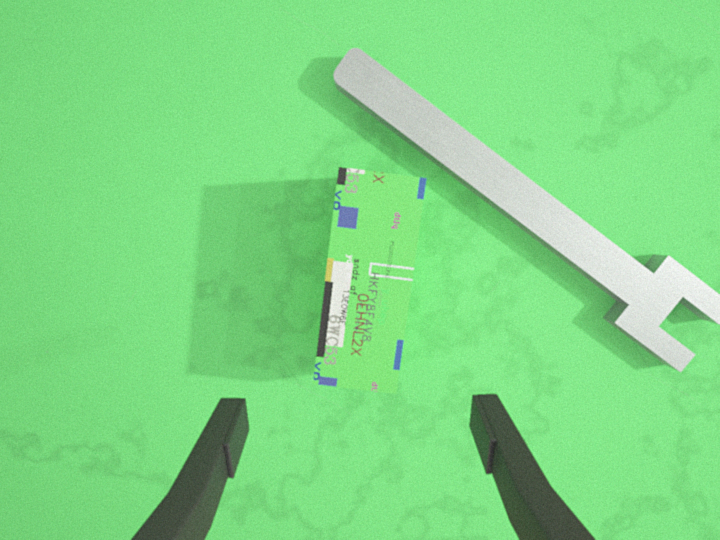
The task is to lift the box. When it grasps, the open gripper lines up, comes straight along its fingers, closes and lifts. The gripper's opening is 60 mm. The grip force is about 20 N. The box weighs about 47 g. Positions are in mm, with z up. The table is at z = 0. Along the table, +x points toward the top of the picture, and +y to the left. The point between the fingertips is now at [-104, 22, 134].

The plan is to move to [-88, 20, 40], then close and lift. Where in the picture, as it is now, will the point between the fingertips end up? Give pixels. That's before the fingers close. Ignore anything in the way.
[362, 295]

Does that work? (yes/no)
yes
